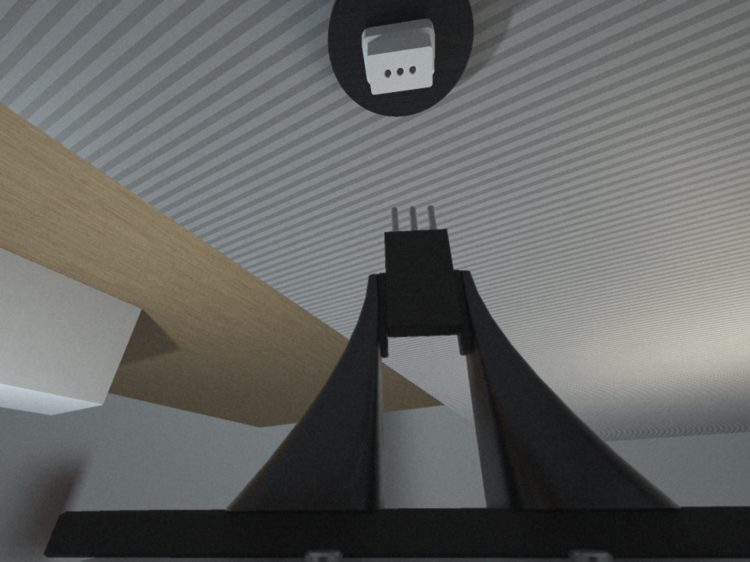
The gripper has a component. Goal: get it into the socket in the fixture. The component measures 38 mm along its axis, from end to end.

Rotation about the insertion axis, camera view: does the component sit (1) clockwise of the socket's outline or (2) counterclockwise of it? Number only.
1

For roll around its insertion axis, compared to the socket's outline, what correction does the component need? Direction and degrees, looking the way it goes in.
Counterclockwise 4°

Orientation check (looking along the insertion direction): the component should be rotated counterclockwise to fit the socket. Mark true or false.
True

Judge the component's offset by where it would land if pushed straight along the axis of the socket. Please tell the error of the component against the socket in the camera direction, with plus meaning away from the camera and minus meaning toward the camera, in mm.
-0.9 mm

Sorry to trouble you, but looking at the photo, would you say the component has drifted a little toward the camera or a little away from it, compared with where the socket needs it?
toward

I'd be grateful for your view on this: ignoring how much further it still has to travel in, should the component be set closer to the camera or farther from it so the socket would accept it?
farther
